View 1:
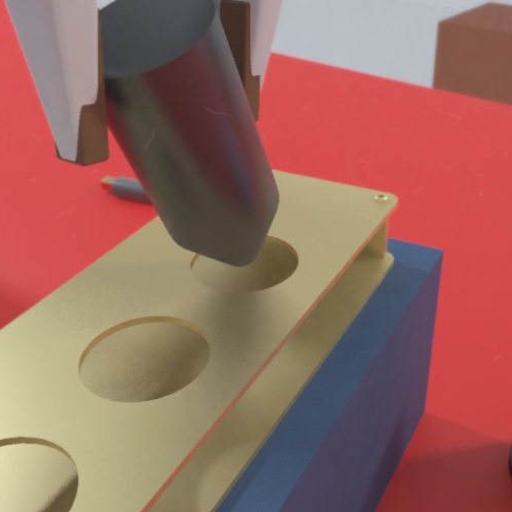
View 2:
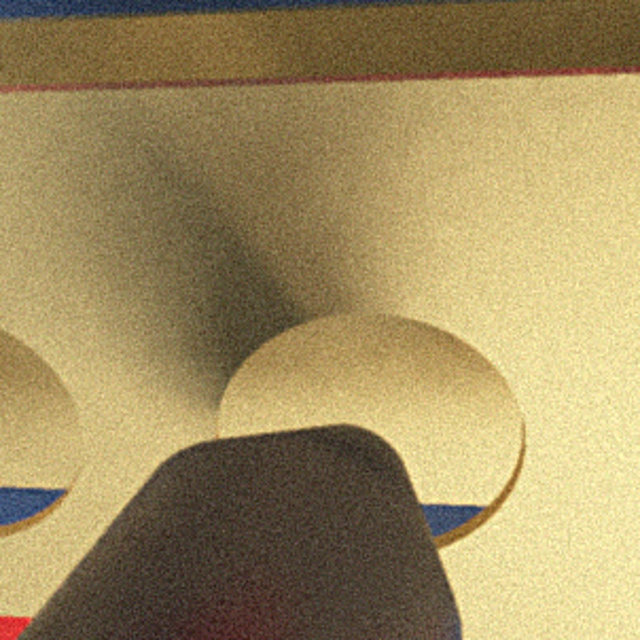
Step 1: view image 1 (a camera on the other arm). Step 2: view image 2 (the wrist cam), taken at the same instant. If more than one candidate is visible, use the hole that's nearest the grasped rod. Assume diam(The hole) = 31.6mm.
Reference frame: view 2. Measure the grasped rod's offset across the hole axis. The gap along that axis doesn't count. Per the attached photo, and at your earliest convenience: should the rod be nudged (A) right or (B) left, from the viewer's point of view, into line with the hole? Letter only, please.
A
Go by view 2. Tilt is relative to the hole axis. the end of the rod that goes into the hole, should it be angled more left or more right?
left
